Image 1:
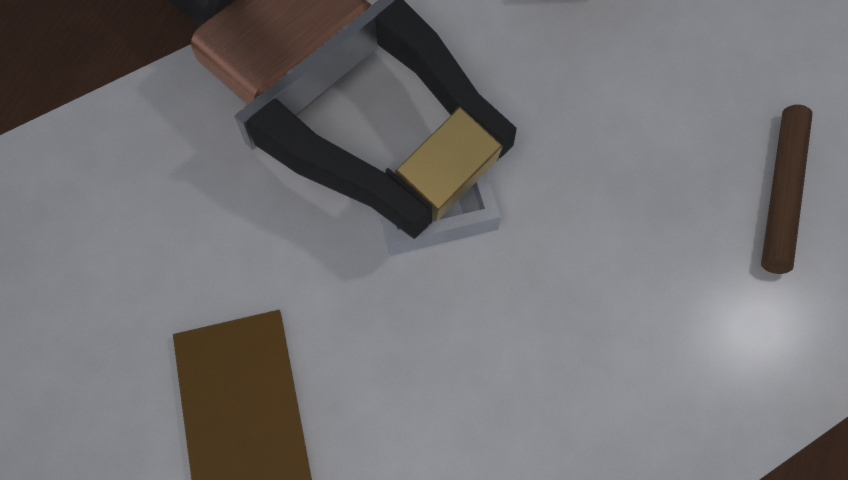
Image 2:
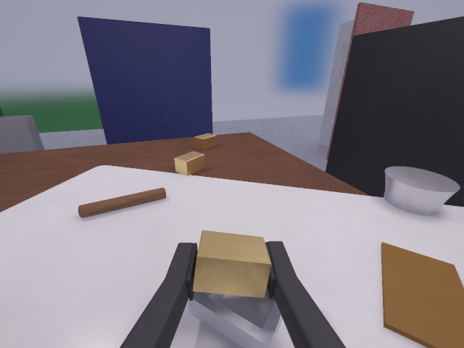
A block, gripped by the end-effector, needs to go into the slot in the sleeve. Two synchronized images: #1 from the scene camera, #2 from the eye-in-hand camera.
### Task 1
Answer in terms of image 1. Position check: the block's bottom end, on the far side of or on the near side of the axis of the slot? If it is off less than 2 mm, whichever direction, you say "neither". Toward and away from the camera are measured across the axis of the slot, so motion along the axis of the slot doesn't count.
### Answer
Far side

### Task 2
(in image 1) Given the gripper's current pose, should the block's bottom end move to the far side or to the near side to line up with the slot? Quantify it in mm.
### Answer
Near side, 5.5 mm

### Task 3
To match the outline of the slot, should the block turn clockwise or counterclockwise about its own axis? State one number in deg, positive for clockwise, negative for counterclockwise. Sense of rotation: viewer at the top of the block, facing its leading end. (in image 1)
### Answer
31.3

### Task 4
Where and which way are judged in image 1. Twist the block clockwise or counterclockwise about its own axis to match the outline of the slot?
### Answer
Clockwise

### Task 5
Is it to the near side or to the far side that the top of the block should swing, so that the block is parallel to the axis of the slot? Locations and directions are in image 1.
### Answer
Far side

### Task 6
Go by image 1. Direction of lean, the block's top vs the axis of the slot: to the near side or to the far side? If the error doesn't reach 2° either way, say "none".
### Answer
Near side

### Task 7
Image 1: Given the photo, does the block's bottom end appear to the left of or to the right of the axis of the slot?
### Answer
Right
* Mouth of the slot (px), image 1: [433, 193]
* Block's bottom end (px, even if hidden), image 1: [446, 172]
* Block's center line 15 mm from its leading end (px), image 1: [448, 163]
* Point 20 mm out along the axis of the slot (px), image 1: [434, 173]
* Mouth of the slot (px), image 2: [240, 291]
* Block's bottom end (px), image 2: [228, 278]
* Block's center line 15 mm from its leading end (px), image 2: [231, 257]
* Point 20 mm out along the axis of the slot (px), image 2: [241, 267]
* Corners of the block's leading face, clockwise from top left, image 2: [199, 262], [256, 268], [262, 297], [193, 291]
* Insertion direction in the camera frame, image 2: [-0.01, 0.91, 0.41]
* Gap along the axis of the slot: 10.3 mm
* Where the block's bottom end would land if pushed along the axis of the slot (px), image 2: [228, 290]
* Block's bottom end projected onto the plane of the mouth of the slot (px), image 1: [445, 183]

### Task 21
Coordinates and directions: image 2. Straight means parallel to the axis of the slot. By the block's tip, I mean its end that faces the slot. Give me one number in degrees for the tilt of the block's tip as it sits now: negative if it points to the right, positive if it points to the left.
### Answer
+7.4°

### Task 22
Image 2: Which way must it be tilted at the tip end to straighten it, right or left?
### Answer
right

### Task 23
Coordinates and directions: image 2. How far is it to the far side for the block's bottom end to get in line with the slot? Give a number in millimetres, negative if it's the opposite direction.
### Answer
0.0
